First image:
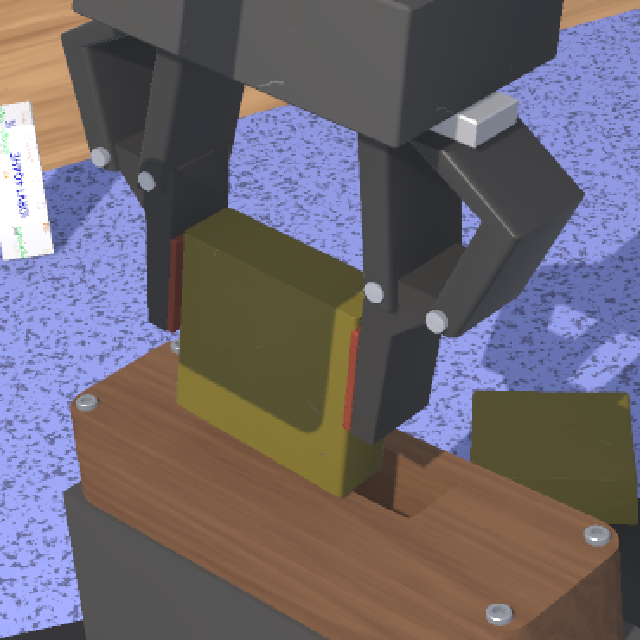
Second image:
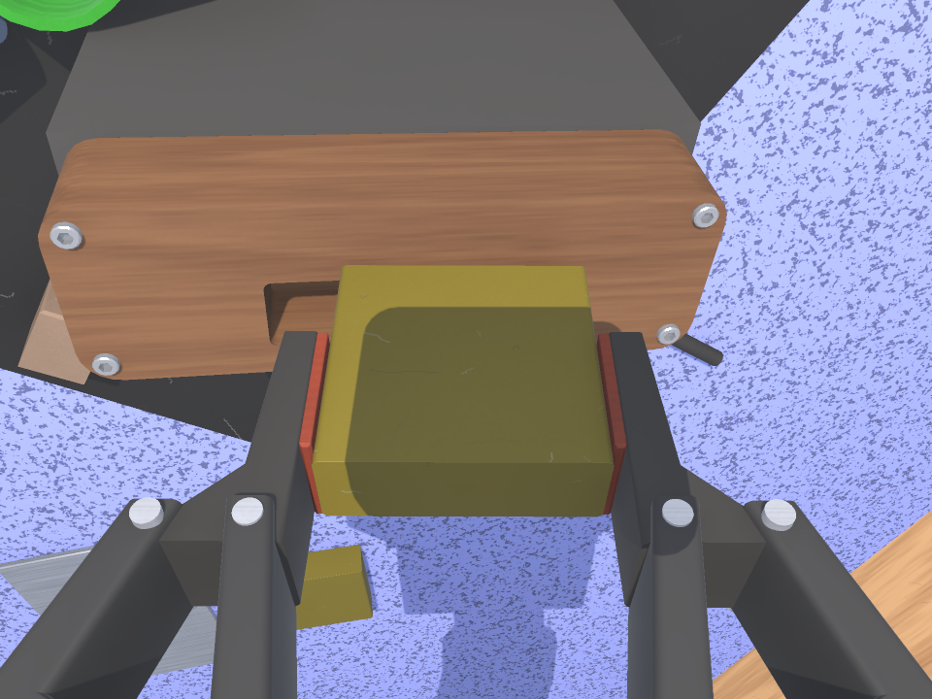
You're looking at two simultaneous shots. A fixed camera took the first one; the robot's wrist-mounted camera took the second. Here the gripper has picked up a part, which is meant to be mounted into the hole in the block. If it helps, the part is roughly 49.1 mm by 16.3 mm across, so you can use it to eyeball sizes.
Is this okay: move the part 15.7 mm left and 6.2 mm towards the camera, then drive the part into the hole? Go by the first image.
No. That move goes the wrong way. Swing the part's back end 9 degrees left and 3 degrees away from the camera, pivoting on its leading end. Turn it 4 degrees clockwise, as seen from its back end. Shift the part 15.7 mm right and 6.2 mm towards the camera. Then slide it straight in.
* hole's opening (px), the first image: [348, 459]
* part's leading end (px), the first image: [276, 433]
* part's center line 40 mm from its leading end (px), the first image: [287, 289]
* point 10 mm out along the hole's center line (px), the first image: [344, 423]
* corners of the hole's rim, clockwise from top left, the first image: [243, 438], [292, 405], [460, 482], [409, 519]
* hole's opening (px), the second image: [386, 310]
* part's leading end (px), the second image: [463, 295]
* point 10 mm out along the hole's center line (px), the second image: [390, 342]
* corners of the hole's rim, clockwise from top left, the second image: [262, 283], [505, 273], [497, 334], [270, 346]
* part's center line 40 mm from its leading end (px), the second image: [462, 452]
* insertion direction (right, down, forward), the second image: [-0.15, -0.68, 0.72]
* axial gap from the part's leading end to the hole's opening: 4.2 mm
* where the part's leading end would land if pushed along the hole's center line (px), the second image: [460, 282]
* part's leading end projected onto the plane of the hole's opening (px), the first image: [278, 449]
